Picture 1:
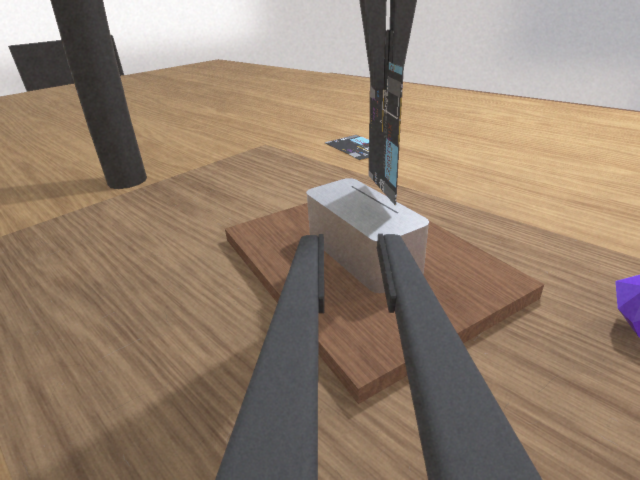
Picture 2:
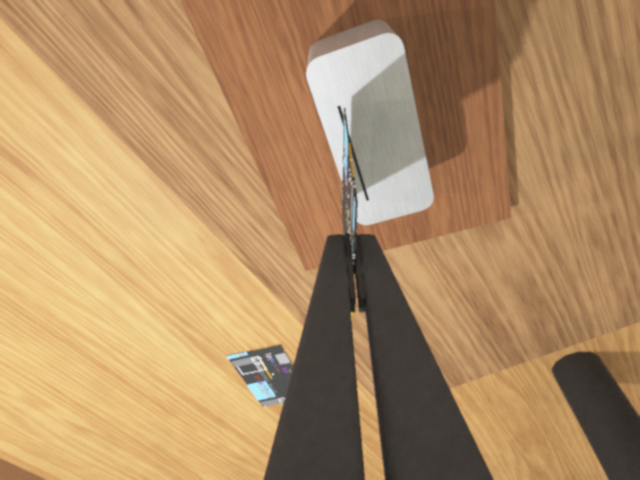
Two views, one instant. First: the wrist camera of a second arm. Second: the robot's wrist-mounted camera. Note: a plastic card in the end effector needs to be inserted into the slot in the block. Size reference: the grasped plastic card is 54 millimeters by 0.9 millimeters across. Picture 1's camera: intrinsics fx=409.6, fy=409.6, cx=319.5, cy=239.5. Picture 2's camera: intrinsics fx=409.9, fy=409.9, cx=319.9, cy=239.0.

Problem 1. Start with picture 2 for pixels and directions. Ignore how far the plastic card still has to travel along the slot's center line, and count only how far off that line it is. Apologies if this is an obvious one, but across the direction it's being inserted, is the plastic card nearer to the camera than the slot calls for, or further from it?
nearer
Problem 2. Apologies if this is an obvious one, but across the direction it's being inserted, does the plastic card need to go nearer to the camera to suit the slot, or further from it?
further
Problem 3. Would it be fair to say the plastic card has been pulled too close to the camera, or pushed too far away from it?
pulled
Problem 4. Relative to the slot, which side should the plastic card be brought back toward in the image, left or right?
Right
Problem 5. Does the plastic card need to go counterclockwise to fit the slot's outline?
Yes
